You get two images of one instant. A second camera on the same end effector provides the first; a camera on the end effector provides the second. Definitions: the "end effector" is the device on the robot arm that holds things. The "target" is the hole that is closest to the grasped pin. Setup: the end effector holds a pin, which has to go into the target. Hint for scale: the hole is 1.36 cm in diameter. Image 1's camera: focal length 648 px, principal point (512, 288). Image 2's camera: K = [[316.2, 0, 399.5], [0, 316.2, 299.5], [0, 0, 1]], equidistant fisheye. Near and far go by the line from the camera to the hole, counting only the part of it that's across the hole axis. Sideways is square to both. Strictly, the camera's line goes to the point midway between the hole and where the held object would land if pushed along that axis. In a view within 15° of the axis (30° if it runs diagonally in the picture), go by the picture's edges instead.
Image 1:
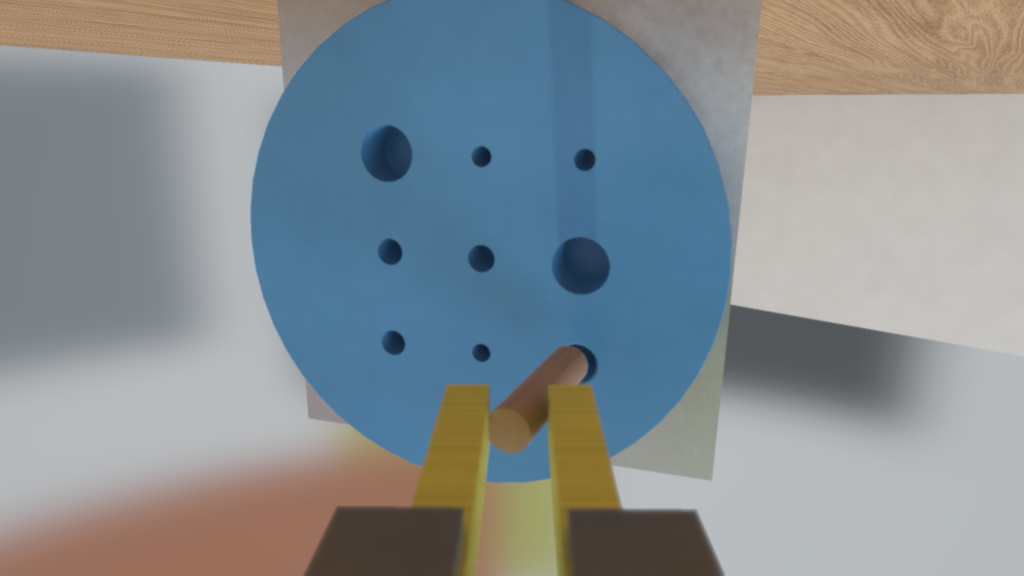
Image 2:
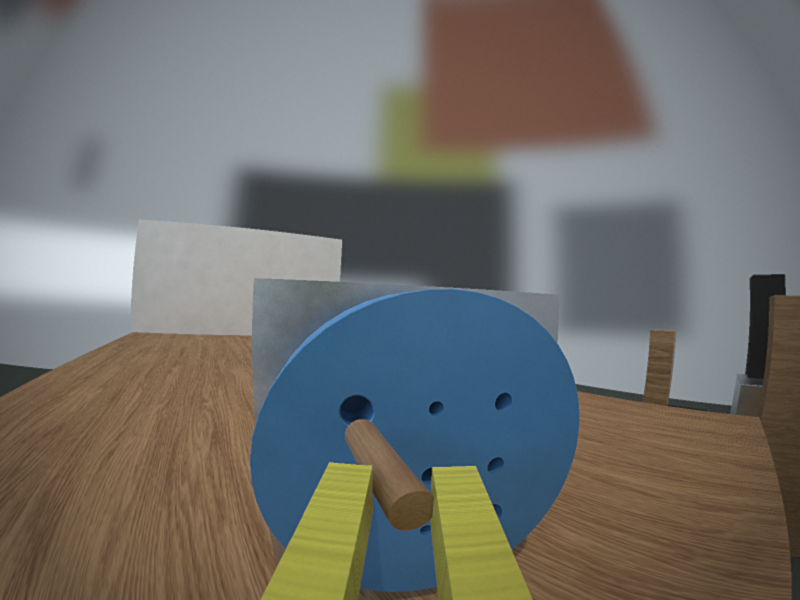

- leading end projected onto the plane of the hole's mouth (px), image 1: (576, 350)
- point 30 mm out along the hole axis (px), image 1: (557, 400)

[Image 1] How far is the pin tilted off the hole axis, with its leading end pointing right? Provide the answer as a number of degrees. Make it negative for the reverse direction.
6

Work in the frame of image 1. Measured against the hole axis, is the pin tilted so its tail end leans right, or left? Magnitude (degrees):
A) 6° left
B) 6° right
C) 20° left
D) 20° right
A
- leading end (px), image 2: (361, 434)

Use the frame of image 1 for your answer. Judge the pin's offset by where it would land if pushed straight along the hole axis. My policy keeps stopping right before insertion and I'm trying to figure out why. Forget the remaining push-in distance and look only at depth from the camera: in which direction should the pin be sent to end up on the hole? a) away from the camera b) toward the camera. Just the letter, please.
a

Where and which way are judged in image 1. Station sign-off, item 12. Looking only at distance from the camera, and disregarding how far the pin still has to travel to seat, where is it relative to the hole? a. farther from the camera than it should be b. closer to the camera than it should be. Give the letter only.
b
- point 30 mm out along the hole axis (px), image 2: (367, 442)
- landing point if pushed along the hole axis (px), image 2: (357, 422)
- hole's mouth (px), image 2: (356, 411)
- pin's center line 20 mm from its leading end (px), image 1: (548, 387)
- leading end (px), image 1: (569, 363)
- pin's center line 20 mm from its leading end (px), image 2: (376, 458)
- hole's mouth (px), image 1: (576, 363)
